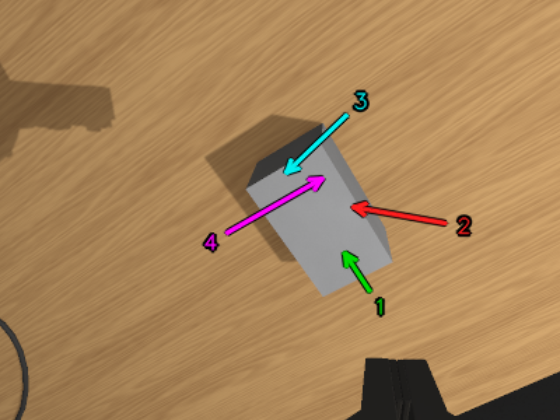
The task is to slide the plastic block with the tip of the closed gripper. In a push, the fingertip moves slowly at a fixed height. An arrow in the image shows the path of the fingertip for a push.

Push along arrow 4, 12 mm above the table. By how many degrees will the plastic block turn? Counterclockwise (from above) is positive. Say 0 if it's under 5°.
-33
